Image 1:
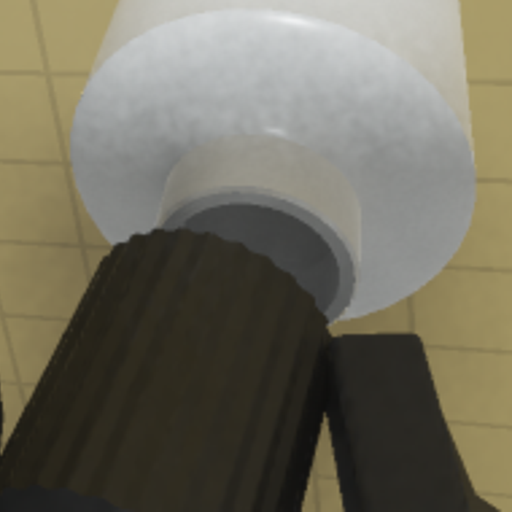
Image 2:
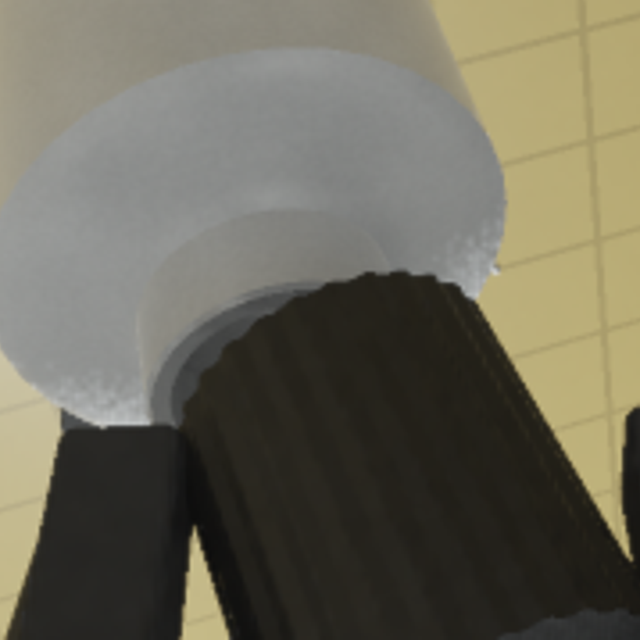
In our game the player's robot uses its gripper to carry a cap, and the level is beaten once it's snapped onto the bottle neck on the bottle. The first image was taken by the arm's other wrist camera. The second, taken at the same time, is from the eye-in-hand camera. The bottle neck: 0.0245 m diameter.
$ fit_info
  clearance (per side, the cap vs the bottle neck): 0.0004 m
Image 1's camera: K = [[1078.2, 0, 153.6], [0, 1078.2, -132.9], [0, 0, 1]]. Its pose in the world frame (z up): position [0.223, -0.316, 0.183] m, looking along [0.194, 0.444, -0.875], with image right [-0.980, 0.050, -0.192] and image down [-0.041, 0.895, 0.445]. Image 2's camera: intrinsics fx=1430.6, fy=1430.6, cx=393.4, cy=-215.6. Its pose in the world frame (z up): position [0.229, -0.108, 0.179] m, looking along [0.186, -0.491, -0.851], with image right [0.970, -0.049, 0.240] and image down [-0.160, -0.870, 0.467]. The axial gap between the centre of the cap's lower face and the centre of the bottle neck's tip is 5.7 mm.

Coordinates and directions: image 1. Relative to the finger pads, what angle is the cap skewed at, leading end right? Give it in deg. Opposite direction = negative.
21

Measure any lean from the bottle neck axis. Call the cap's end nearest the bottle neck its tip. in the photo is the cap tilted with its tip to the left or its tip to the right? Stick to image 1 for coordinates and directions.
right

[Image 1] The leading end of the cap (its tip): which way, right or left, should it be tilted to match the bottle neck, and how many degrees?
Left, 9°

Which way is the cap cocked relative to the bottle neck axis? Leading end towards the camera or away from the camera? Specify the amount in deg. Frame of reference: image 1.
towards, 1°

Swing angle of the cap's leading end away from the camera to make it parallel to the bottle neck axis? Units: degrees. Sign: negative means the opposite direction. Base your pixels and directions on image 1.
1

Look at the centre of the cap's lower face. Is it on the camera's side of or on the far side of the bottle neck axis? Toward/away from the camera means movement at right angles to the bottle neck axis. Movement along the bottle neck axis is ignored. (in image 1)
far side

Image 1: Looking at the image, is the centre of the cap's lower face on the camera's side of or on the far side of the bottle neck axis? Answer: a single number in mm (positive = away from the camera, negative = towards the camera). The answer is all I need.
4.1
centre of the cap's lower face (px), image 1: (211,326)
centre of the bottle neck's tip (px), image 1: (252,269)
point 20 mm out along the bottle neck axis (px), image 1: (230,423)
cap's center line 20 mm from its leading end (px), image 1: (150,486)
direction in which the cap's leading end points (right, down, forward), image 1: [0.34, -0.43, 0.84]
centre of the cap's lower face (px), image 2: (337,400)
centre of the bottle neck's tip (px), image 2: (282,385)
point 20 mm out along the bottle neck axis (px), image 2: (327,596)
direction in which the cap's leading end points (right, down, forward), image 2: [-0.39, -0.44, 0.81]
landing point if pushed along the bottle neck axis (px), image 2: (324,347)
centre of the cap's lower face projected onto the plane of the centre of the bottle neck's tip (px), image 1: (218,287)
